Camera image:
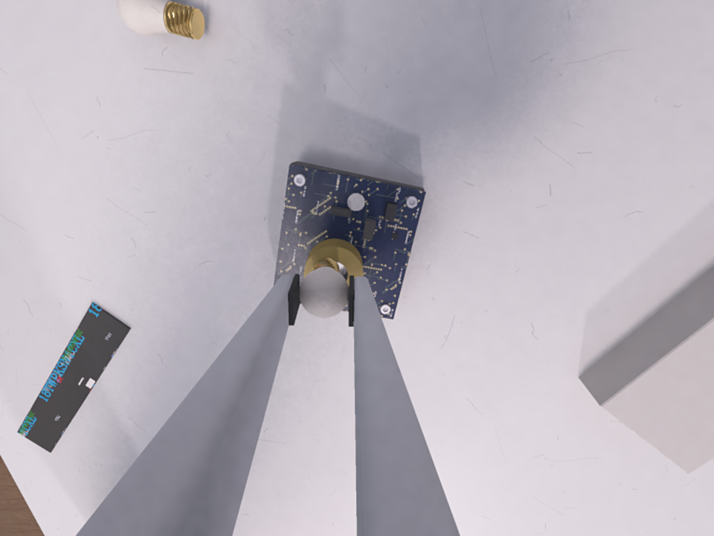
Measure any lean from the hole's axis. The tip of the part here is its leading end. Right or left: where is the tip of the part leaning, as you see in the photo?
left

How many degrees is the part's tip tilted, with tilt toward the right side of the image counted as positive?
-2°

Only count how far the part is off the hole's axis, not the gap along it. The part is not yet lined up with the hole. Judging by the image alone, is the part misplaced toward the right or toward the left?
Toward the left

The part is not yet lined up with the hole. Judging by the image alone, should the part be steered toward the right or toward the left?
Toward the right

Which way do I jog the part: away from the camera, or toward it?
away
